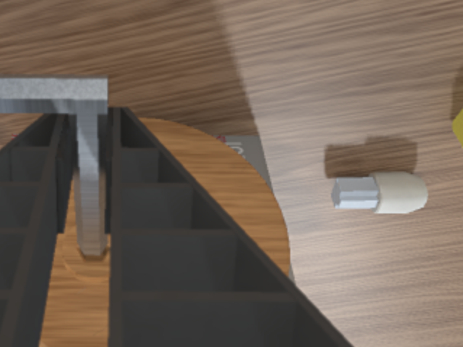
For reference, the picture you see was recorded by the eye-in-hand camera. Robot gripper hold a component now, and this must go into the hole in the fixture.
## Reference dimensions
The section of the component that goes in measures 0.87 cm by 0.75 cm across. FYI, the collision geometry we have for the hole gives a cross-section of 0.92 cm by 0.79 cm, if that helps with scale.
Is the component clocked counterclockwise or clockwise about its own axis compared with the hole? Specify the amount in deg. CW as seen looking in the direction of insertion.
0°

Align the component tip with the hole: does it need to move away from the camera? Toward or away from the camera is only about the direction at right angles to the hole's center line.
Yes

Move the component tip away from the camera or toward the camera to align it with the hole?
Away

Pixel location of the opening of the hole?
[94, 247]

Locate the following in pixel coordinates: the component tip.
[92, 243]

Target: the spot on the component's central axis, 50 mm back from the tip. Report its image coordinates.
[88, 121]

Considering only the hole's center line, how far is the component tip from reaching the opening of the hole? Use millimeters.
6.9 mm

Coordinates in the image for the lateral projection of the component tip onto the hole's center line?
[93, 234]

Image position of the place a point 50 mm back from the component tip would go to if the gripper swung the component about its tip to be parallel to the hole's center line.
[88, 121]

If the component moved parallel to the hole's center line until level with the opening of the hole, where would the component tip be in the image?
[93, 256]
